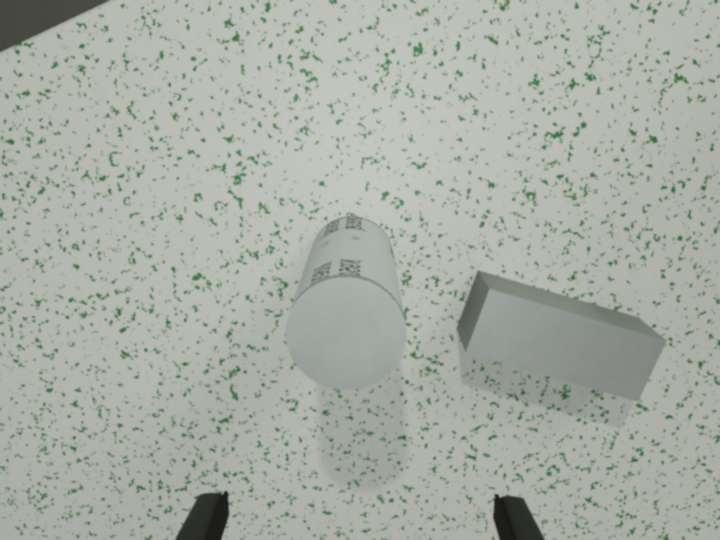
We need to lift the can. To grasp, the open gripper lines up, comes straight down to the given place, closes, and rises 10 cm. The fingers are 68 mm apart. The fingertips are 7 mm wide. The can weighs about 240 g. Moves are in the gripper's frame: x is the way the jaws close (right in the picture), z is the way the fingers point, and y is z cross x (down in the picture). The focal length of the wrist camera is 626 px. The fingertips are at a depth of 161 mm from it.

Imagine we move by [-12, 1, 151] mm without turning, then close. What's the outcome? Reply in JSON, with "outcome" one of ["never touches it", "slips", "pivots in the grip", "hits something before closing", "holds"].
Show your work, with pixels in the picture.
Open fingertips: [268, 308] and [407, 309]
Their height above the table: 100 mm
Way in: clear.
The fingers overlap it by 34 mm from their tips.
Width at the pads: 53 mm
Once gripped, the pads press on it head-on.
Weight: about 240 g
Center of mass: [349, 288], 1 mm horizontally from the middle of where it's gripped
The pads can hold that.
Answer: {"outcome": "holds"}

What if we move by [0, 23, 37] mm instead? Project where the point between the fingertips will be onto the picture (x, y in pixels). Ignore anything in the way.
[361, 491]

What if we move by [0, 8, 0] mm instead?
[360, 529]

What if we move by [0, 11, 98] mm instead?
[362, 375]

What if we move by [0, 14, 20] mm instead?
[361, 500]

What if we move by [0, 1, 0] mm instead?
[361, 507]

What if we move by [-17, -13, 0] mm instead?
[292, 459]

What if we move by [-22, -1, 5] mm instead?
[278, 488]
